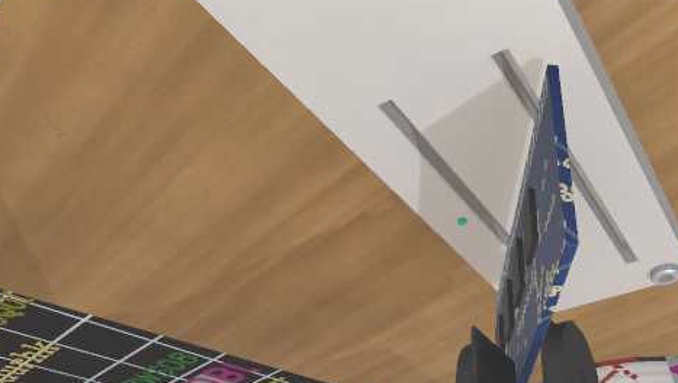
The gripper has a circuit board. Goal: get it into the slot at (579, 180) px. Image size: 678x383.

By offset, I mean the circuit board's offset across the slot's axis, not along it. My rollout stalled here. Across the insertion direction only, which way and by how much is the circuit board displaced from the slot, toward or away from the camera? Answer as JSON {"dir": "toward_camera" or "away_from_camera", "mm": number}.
{"dir": "away_from_camera", "mm": 1}
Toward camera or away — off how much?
1 mm away from the camera.
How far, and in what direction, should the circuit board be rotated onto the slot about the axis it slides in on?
31 degrees counterclockwise
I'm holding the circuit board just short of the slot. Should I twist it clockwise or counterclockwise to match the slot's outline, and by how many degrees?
Counterclockwise, 31 degrees.
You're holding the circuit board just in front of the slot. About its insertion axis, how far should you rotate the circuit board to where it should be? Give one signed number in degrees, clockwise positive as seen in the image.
-31°
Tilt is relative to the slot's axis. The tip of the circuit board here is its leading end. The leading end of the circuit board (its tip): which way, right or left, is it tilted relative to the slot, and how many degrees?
Right, 2°
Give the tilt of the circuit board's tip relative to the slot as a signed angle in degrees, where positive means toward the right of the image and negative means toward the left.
+2°
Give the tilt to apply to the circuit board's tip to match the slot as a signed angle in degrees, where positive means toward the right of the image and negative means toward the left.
-2°
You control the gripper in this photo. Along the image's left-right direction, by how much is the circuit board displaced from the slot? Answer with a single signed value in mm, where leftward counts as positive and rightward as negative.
+12 mm
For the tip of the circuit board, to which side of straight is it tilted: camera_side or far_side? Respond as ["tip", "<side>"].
["tip", "far_side"]
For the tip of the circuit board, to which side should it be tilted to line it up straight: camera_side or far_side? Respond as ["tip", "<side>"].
["tip", "camera_side"]
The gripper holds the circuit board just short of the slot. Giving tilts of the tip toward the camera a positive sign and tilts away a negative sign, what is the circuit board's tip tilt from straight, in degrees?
-2°
